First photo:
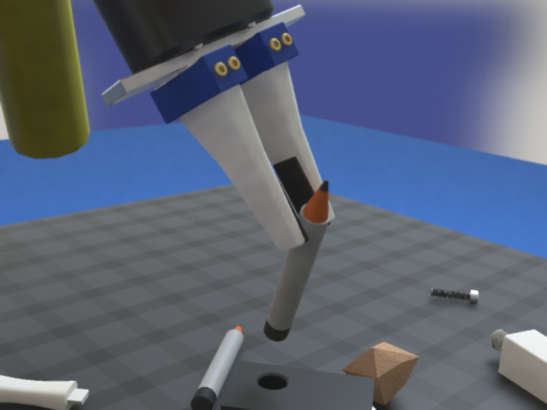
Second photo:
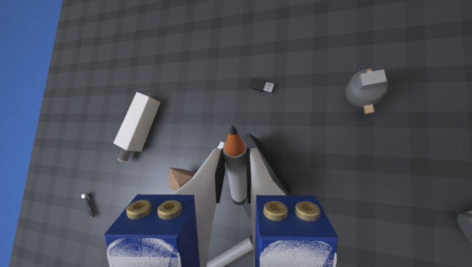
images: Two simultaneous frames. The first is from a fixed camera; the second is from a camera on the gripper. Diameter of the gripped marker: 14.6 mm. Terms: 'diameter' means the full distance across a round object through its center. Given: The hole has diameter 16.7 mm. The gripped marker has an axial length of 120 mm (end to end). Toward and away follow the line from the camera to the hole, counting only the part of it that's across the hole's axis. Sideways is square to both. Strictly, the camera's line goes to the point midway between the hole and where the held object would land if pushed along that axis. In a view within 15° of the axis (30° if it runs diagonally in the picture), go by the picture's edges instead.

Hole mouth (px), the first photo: [272, 381]
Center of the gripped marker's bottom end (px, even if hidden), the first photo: [275, 331]
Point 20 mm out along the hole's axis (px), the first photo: [274, 349]
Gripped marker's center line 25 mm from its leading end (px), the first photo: [284, 305]
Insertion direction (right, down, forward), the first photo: [-0.05, 0.96, 0.28]
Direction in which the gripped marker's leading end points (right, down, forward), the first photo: [-0.19, 0.70, 0.69]
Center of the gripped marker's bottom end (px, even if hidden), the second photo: [239, 198]
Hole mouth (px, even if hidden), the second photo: [252, 190]
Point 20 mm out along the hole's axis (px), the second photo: [247, 192]
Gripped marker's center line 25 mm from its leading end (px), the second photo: [238, 189]
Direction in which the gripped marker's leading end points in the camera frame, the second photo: [0.04, 0.56, 0.82]
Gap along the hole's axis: 27.4 mm
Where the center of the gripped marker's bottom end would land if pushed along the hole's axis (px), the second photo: [246, 195]
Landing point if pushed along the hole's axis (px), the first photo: [273, 374]
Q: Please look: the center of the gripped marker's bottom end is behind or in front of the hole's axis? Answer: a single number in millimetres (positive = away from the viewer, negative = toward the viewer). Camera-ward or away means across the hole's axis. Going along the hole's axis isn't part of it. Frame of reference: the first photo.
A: 7.4
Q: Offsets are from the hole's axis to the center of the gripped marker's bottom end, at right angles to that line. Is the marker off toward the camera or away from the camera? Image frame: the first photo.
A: away from the camera
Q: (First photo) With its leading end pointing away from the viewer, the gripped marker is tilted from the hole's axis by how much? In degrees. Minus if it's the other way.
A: 28
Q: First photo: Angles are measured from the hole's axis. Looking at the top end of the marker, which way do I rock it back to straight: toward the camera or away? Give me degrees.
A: Away from the camera, 28°
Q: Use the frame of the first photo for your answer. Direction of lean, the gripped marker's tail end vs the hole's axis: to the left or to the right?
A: Right
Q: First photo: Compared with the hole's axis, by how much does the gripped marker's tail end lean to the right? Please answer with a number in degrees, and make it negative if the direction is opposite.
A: 9
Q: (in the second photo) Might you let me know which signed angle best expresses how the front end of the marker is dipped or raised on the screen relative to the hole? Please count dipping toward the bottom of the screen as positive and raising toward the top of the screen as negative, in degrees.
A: +17°
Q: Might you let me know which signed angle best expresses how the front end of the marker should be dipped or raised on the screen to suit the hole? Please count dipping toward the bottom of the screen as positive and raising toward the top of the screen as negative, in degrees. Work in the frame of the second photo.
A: -17°
